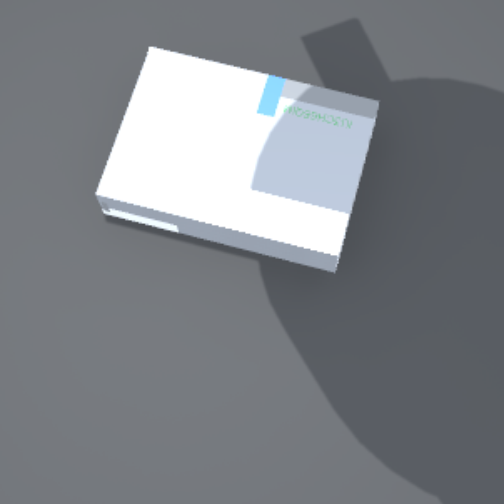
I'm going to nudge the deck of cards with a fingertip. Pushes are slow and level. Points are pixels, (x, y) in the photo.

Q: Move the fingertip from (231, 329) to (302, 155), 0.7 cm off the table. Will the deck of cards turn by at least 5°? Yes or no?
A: Yes
